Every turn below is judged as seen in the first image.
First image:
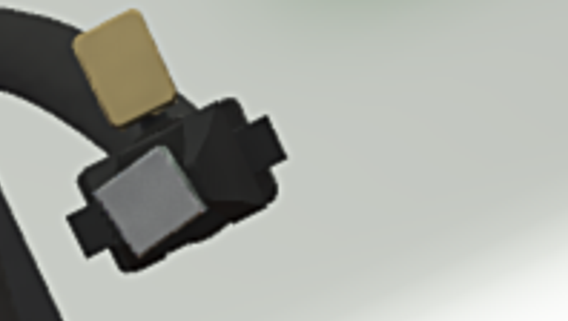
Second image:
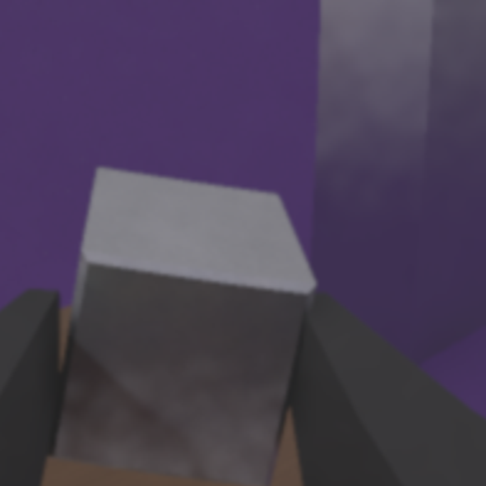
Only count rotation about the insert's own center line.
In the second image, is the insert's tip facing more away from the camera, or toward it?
away
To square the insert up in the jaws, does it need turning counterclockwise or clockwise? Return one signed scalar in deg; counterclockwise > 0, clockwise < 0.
-9
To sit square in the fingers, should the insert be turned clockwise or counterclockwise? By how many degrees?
clockwise, 9 degrees
